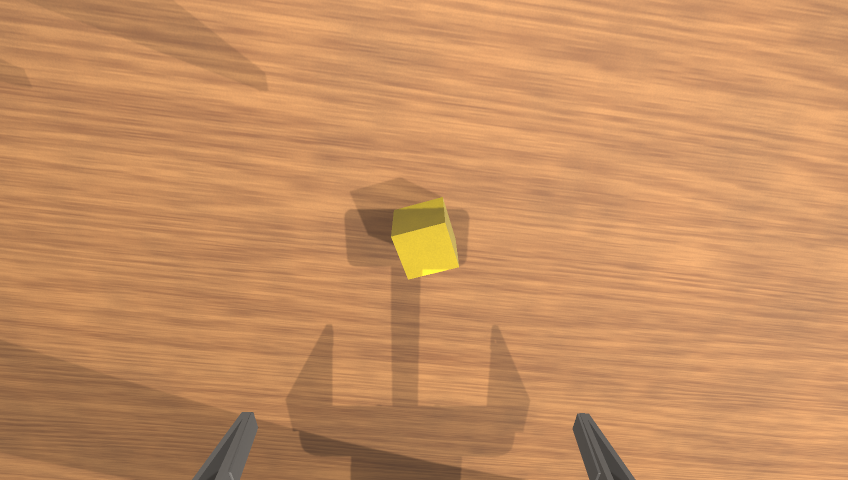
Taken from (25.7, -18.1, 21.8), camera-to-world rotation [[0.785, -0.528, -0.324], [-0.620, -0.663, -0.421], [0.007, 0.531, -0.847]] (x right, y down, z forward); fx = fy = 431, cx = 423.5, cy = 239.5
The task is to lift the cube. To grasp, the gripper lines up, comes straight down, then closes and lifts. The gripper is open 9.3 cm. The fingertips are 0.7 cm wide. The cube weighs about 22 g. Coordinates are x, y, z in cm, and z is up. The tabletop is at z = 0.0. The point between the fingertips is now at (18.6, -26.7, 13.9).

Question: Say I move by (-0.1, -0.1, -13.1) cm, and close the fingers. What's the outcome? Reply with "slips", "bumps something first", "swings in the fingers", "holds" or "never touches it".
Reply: holds
